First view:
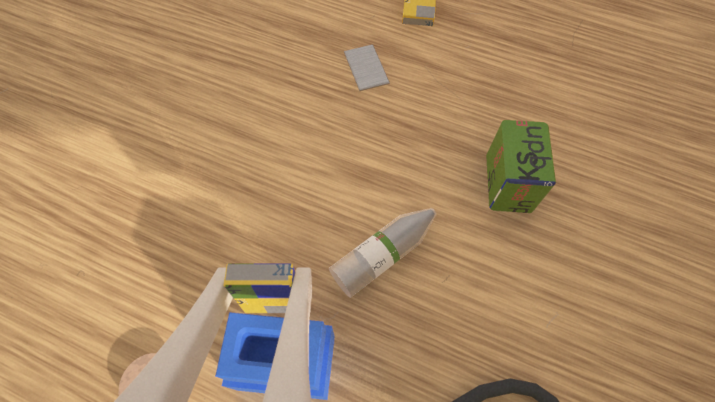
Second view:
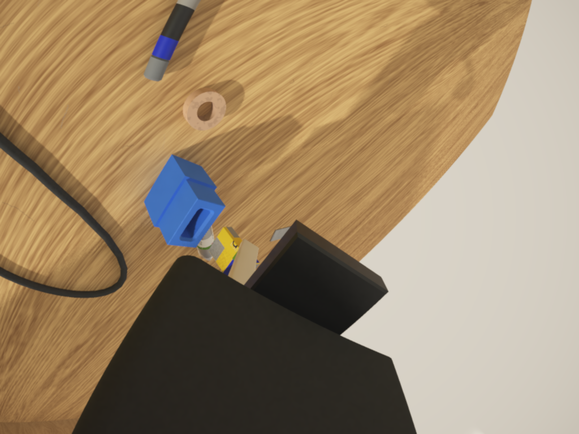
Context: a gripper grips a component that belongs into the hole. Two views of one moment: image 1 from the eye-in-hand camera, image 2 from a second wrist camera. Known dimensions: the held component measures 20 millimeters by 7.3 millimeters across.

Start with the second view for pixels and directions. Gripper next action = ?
Tilt the component's tail end 2° nearer to the camera, pivoting on its leading end. Twist it 6° clockwise, as seen from its tail end. Shift the component 7.6 mm to the left and 11.9 mm nearer to the camera. Then push it straight in.
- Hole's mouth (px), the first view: [270, 348]
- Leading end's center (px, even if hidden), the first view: [274, 303]
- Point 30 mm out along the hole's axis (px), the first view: [252, 332]
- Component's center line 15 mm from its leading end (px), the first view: [266, 289]
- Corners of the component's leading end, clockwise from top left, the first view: [248, 294], [301, 294], [300, 312], [245, 312]
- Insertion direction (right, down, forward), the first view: [0.00, 0.44, 0.90]
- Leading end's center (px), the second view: [219, 238]
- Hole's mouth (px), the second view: [196, 225]
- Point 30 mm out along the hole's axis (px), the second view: [220, 264]
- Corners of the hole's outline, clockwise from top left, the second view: [200, 209], [212, 212], [193, 240], [180, 238]
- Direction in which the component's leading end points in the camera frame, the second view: [-0.62, -0.66, 0.42]
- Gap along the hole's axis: 8.5 mm
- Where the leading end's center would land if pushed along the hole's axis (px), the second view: [213, 229]
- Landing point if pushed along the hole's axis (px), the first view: [277, 308]

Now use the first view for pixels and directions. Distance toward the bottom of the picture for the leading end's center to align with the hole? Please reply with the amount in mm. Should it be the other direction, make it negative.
14.0

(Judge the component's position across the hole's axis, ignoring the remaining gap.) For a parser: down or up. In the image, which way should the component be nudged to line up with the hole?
down
